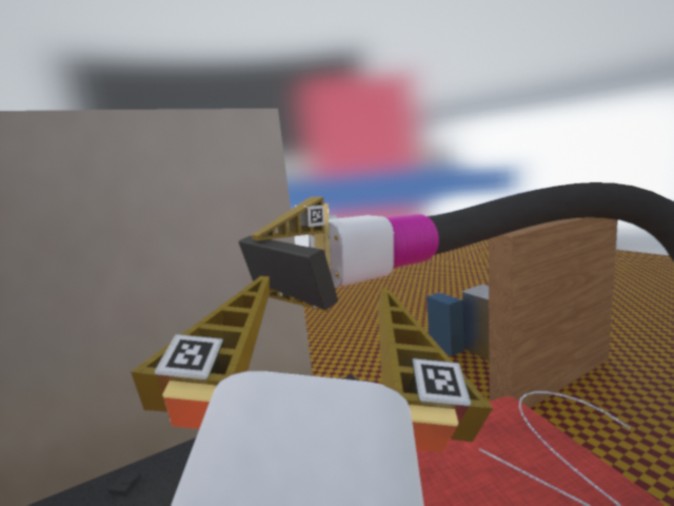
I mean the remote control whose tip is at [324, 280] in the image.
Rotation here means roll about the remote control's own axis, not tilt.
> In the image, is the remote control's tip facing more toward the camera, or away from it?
Toward

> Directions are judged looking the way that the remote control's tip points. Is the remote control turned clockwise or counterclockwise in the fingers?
Clockwise
